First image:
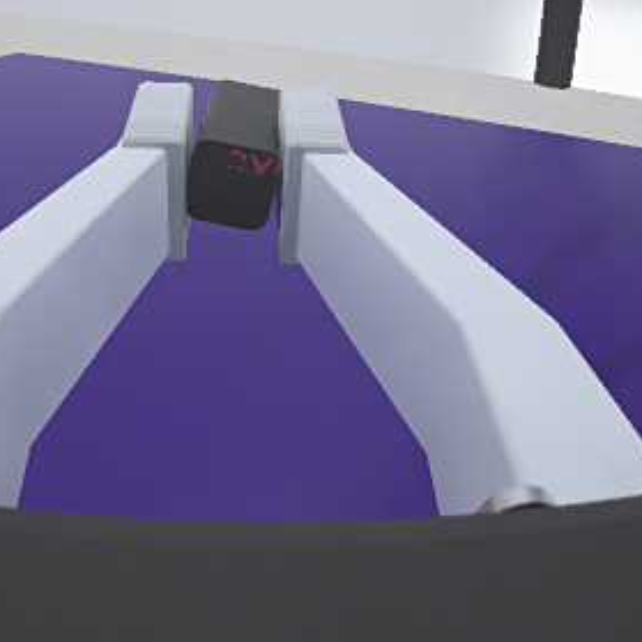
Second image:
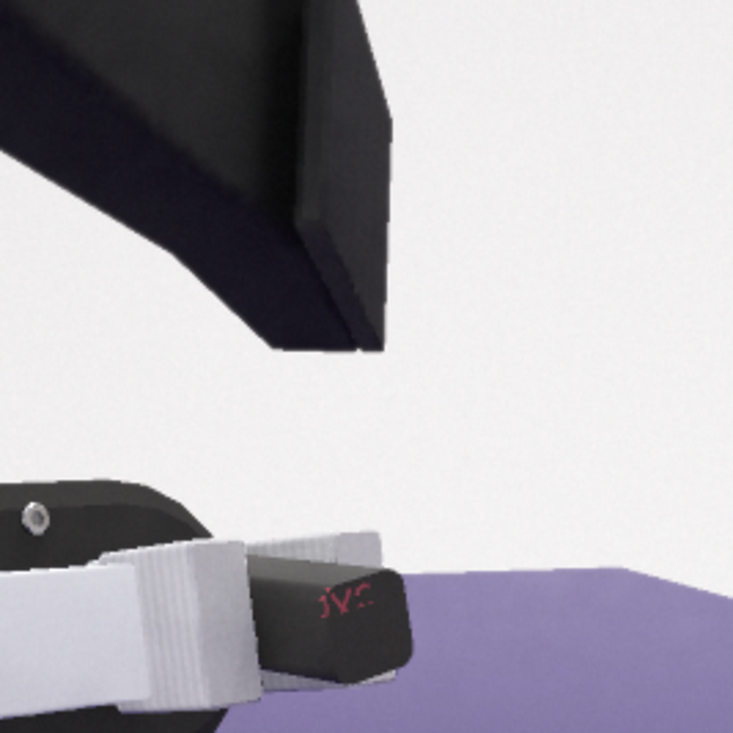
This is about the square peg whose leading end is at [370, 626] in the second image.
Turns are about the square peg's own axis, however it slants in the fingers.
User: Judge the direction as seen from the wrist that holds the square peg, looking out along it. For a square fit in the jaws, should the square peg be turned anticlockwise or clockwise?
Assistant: Anticlockwise
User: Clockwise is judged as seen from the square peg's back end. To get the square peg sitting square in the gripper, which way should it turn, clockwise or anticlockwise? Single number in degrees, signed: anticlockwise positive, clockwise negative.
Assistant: 10
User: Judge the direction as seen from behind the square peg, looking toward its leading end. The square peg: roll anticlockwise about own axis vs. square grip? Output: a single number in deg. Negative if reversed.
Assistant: -10
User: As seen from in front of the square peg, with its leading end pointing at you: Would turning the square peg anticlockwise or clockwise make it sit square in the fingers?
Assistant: Clockwise
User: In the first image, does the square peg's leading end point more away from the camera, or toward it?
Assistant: Away
